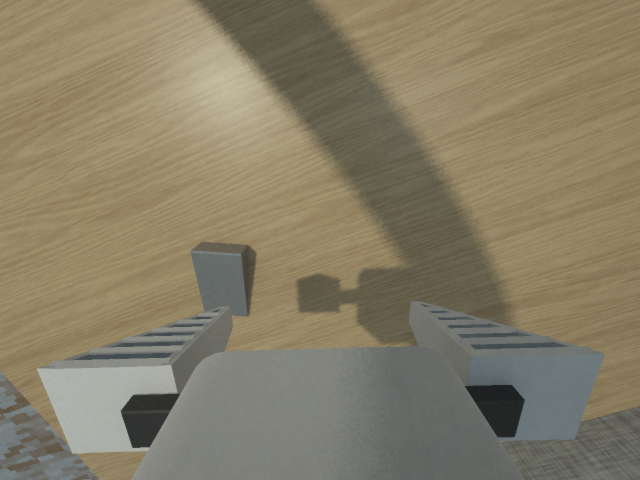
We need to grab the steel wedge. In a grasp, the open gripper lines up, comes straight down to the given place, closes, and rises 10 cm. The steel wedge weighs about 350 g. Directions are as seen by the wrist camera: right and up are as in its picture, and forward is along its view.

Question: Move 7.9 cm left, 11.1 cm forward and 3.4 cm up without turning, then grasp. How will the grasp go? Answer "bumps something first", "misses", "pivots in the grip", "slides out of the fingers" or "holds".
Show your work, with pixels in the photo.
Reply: Open fingertips: [183, 241] and [278, 239]
Their height above the table: 1.0 cm
Way in: clear.
The fingers overlap it by 1.4 cm from their tips.
They meet a corner or a slope.
That's too steep for friction to hold.
Answer: slides out of the fingers

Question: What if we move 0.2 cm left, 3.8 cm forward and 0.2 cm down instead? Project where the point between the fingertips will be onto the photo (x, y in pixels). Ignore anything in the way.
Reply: [317, 299]

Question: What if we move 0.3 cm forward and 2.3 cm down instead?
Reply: [320, 360]

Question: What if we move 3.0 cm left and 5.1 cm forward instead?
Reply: [274, 292]

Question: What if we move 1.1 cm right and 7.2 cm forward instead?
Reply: [335, 287]

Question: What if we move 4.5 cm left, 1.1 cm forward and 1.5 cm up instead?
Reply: [234, 278]

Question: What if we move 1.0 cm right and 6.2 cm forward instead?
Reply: [335, 289]

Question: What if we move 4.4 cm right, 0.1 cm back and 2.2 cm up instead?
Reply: [415, 268]

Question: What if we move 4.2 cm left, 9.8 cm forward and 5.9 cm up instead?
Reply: [270, 211]
